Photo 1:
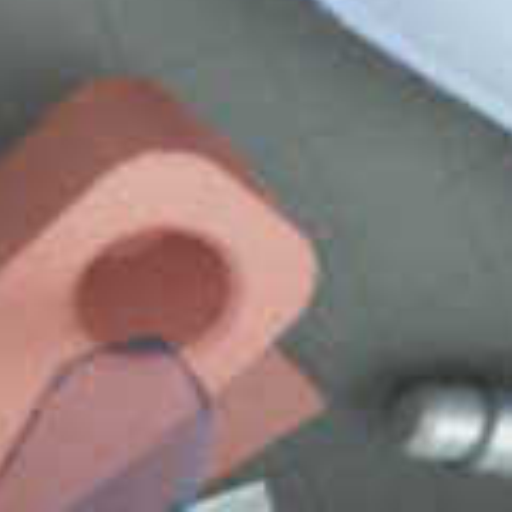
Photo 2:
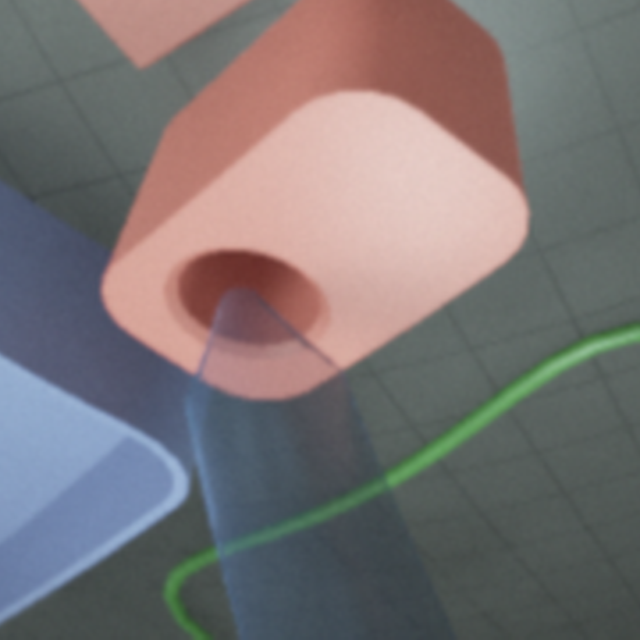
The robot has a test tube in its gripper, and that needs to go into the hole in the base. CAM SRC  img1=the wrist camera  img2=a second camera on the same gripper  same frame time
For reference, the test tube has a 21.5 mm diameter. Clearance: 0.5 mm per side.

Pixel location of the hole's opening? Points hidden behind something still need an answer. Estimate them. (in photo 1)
(154, 300)
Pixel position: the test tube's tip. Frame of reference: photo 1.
(155, 349)
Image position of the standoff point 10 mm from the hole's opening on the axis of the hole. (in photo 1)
(167, 332)
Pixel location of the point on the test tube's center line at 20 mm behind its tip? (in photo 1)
(126, 418)
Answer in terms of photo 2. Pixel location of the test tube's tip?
(239, 300)
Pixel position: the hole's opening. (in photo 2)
(246, 307)
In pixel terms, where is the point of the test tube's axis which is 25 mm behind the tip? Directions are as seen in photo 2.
(277, 431)
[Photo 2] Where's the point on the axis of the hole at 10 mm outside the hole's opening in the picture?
(236, 354)
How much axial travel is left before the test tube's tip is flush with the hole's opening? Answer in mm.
4.3 mm
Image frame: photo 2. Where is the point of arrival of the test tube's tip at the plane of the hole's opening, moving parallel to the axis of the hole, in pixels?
(244, 280)
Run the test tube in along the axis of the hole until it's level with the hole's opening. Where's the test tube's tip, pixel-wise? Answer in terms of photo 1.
(150, 335)
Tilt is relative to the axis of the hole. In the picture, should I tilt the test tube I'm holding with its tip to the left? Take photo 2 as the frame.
No
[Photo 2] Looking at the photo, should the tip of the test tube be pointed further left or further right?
It should be pointed further right.
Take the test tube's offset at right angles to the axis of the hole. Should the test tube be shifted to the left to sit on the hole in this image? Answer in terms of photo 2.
No
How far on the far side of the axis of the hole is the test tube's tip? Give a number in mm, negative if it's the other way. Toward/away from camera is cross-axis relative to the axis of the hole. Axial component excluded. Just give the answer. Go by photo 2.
-5.9
